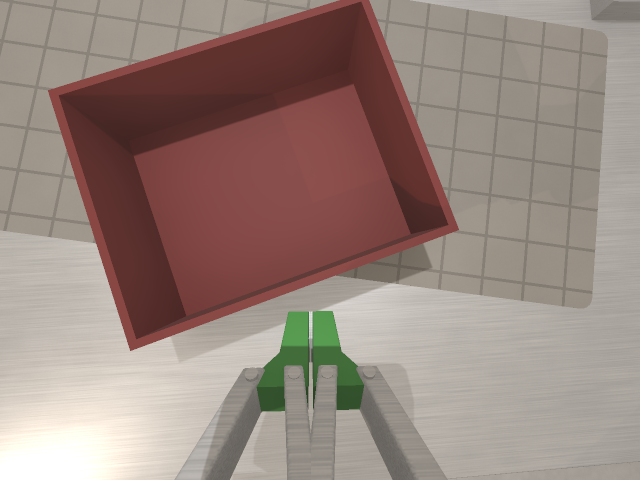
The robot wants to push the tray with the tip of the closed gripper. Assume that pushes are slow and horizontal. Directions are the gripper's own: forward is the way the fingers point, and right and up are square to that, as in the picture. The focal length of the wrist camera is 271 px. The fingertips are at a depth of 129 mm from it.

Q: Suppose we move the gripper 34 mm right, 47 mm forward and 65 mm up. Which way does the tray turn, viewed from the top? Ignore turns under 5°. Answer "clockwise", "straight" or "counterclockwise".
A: counterclockwise

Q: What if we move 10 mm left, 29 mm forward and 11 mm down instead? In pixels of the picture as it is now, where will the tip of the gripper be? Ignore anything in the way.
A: (293, 297)

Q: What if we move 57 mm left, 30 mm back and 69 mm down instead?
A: (198, 464)
